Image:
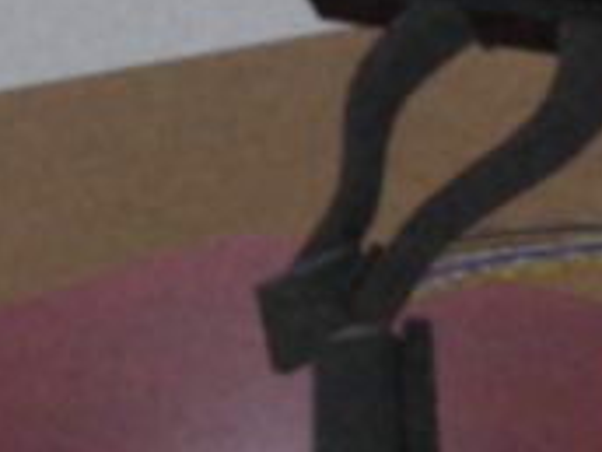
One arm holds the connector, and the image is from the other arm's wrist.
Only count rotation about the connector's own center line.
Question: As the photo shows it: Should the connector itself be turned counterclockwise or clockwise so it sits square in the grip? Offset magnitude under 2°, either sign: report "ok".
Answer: clockwise

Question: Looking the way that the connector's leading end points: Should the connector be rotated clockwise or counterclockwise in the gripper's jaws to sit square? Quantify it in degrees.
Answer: counterclockwise, 8°

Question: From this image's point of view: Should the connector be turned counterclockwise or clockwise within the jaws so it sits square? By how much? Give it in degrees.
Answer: clockwise, 8°
